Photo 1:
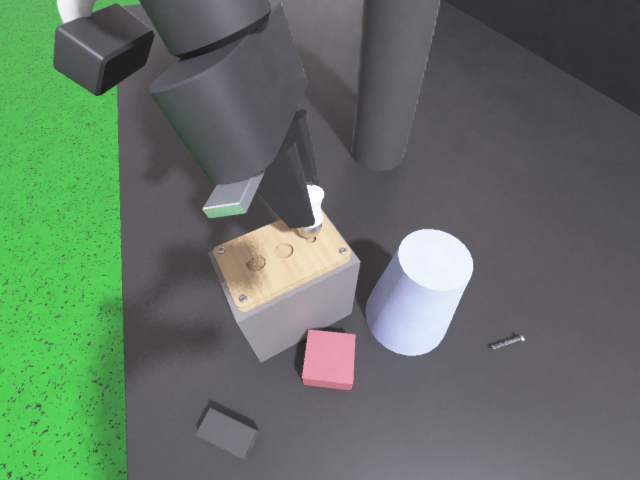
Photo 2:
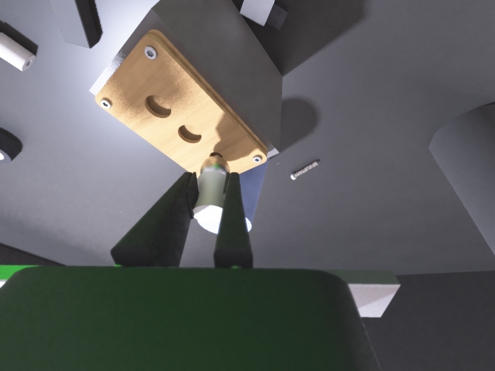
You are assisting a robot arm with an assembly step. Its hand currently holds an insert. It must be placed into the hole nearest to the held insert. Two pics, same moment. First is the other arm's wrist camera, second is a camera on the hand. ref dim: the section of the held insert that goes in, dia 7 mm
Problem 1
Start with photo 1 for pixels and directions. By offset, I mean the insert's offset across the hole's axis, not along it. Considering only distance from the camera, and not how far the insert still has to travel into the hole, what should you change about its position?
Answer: Move it closer to the camera
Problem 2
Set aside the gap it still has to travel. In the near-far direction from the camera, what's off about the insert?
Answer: It's too far from the camera.
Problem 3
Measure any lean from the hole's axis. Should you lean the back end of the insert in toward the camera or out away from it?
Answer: toward
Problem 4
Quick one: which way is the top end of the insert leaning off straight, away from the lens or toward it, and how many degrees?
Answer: Away from the lens, 5°
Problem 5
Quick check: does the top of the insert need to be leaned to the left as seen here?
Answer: Yes.
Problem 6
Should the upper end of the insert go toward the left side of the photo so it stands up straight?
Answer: Yes
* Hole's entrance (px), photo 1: (310, 238)
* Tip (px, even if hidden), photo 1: (309, 236)
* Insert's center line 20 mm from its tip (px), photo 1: (309, 216)
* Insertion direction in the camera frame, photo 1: [0.01, 0.58, 0.81]
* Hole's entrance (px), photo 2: (216, 157)
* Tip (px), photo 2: (217, 157)
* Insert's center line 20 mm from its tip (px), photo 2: (213, 183)
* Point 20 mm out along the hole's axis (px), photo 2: (209, 182)
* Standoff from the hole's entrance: 1.1 mm
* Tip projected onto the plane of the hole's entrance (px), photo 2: (217, 156)
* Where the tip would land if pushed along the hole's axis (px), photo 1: (309, 237)
